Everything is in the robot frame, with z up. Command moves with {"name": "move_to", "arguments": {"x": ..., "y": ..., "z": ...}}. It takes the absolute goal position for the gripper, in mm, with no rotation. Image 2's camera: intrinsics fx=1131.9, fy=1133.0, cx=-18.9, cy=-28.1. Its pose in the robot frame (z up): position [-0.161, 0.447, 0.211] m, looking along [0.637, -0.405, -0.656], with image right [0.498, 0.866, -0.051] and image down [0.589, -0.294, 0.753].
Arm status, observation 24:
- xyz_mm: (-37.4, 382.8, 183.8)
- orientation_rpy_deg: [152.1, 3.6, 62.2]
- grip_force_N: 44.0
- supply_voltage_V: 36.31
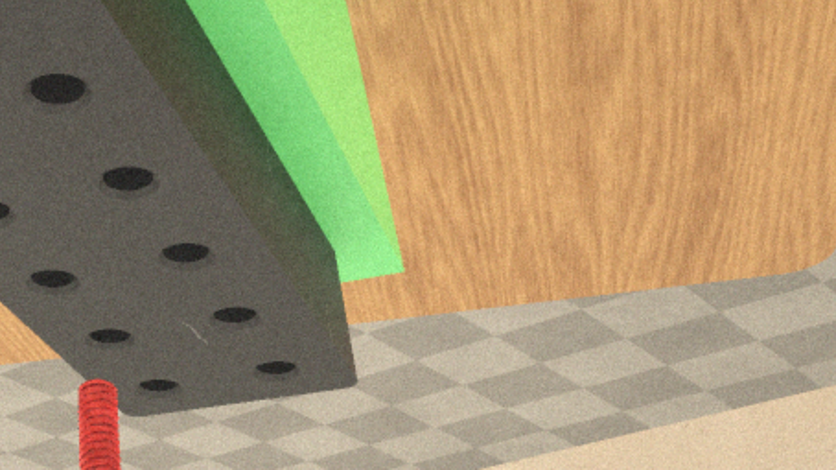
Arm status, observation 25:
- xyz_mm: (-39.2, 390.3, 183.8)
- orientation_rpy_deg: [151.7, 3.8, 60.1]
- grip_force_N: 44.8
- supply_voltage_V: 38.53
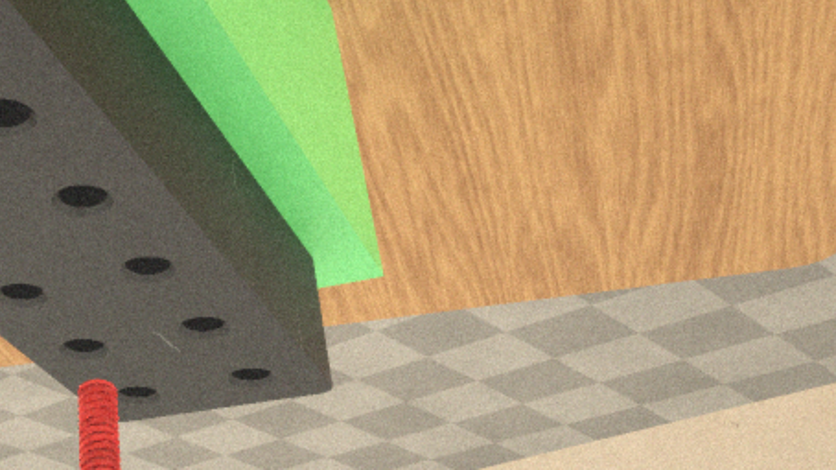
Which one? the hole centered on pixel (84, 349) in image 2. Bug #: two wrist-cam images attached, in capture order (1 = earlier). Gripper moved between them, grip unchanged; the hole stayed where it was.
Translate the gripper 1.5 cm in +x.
{"name": "move_to", "arguments": {"x": -24.2, "y": 390.3, "z": 183.8}}
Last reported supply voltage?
38.53 V
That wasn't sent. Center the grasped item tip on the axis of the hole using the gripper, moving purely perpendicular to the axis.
{"name": "move_to", "arguments": {"x": -3.1, "y": 371.1, "z": 183.8}}
